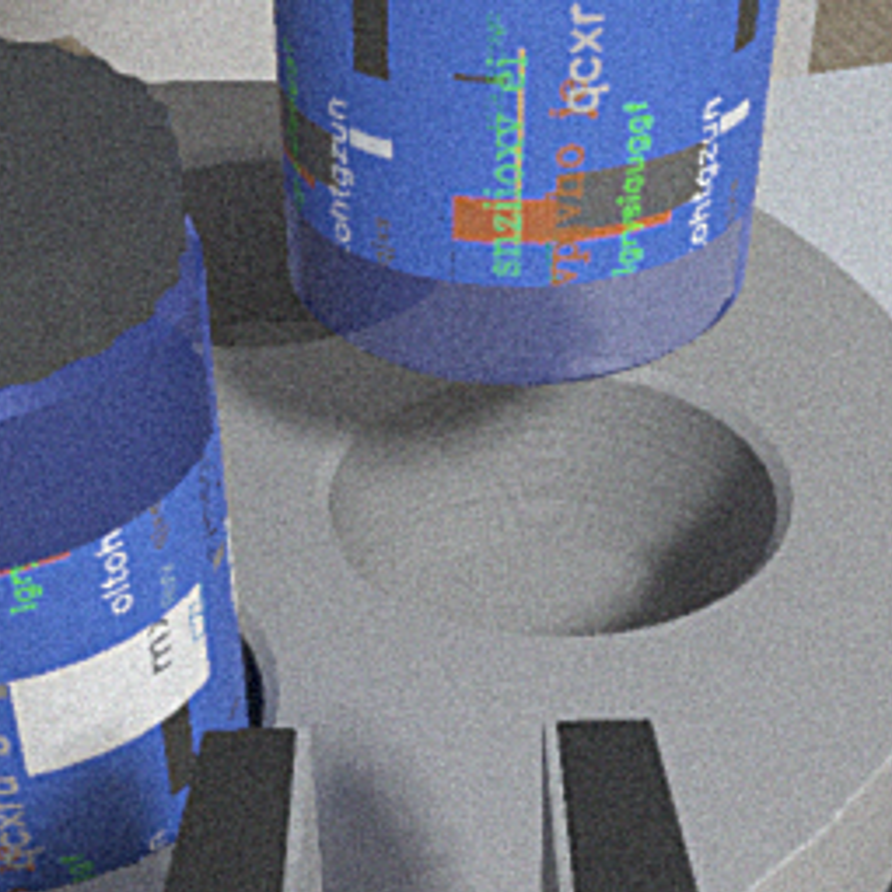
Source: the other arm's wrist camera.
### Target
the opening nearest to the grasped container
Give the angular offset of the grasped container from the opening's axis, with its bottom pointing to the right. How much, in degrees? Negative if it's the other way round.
0
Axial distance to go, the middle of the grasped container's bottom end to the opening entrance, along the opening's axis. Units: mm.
35 mm
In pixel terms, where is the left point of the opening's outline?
(329,477)
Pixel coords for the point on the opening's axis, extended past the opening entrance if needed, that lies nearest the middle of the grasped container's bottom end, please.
(563,267)
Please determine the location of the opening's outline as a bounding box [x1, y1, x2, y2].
[329, 361, 778, 627]
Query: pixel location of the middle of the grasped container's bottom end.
(516,268)
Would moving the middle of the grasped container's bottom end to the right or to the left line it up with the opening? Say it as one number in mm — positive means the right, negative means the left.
6
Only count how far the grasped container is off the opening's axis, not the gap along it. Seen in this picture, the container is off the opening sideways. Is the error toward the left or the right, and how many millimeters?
Toward the left, 6 mm
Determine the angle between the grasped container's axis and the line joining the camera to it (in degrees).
60 degrees
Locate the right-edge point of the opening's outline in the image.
(778,490)
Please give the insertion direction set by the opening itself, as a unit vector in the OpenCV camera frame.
[0.02, 0.70, 0.72]
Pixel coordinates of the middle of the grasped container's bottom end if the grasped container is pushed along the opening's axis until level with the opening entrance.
(509,484)
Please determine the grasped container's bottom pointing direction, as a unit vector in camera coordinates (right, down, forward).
[0.02, 0.70, 0.72]
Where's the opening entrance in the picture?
(552,483)
